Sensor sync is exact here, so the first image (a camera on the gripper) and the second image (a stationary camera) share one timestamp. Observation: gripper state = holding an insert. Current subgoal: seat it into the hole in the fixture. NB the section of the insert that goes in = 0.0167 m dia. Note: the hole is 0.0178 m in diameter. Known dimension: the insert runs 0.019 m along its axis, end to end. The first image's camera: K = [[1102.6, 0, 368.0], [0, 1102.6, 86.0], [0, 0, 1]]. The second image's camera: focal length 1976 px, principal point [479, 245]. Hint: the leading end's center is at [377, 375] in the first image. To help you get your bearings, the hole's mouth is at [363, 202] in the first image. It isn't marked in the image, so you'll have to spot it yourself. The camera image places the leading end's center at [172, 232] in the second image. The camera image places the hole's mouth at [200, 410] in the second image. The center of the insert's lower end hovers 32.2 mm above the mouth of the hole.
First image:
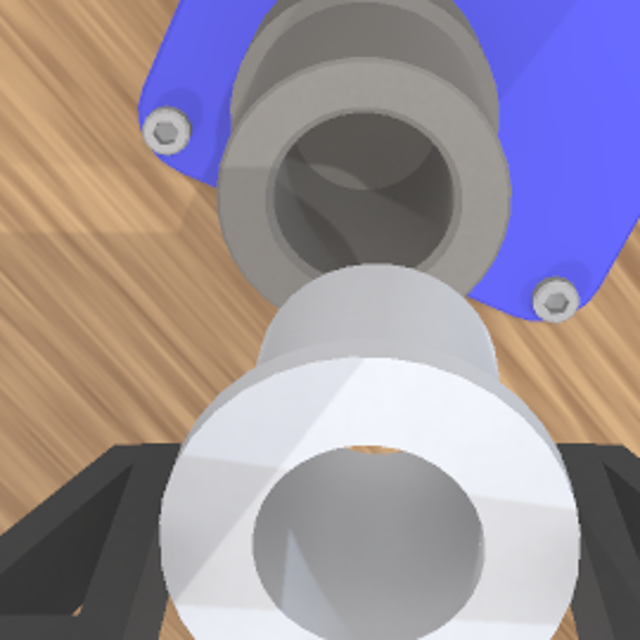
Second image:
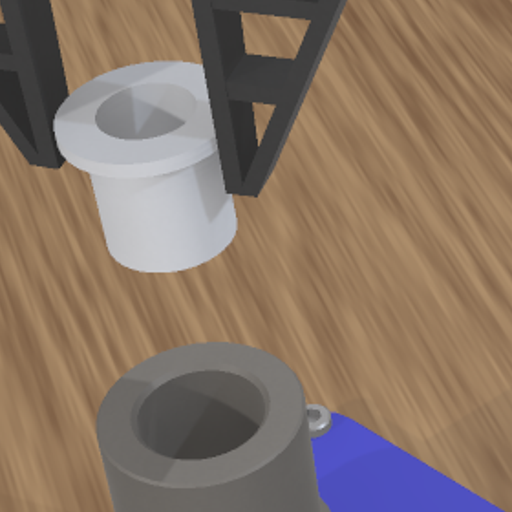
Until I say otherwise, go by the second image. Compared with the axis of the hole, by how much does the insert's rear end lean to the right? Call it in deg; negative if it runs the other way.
-1

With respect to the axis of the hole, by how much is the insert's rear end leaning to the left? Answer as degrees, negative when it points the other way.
1

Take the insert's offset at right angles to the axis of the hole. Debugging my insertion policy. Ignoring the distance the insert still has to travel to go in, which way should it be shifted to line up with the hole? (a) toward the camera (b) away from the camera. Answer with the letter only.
b

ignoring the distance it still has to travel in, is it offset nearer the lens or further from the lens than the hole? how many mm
nearer the lens, 0.9 mm

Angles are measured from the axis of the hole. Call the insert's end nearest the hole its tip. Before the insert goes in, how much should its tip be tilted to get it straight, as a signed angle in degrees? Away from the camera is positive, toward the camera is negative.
+2°

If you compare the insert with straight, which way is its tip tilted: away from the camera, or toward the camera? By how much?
Toward the camera, 2 degrees
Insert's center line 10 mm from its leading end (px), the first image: [373, 456]
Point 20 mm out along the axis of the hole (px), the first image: [362, 292]
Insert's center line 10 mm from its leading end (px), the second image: [158, 168]
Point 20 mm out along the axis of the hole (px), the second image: [179, 300]
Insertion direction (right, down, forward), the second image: [0.05, 0.77, 0.63]
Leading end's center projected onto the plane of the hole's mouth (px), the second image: [206, 413]
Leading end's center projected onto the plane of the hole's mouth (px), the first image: [375, 206]

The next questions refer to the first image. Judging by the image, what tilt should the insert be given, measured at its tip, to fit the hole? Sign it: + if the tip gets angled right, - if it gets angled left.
-2°

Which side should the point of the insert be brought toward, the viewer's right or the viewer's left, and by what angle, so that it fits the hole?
The viewer's left, 2°
